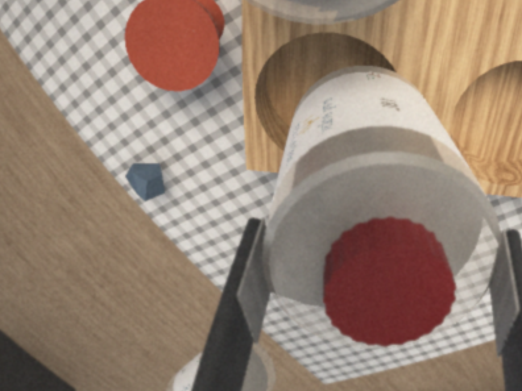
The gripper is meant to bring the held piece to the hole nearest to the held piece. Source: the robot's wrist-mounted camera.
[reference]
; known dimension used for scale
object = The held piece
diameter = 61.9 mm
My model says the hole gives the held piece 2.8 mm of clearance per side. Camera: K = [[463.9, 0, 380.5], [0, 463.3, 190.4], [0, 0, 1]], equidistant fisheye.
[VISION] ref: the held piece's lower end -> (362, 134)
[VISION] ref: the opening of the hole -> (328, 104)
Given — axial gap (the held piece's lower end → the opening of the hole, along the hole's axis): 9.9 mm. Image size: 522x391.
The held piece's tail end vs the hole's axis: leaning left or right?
right
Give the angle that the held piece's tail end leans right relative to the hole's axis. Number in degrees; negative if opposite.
4
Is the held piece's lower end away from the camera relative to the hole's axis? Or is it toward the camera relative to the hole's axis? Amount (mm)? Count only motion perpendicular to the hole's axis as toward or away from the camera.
away, 6.6 mm
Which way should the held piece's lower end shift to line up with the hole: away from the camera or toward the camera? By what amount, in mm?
toward, 6.6 mm
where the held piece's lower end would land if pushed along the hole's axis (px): (363, 123)
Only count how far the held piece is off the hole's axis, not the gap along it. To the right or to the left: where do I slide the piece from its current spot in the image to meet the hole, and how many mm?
To the left, 16.9 mm
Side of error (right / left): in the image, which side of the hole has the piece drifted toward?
Right
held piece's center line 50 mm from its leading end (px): (371, 185)
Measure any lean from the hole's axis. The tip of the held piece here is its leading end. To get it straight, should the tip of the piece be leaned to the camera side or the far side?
Lean it 10° to the camera side.
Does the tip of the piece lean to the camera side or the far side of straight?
It leans to the far side, by 10°.
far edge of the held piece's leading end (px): (352, 192)
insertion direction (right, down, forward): [0.01, -0.60, 0.80]
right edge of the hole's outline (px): (402, 116)
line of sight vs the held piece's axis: 21 degrees
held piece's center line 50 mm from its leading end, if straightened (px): (355, 205)
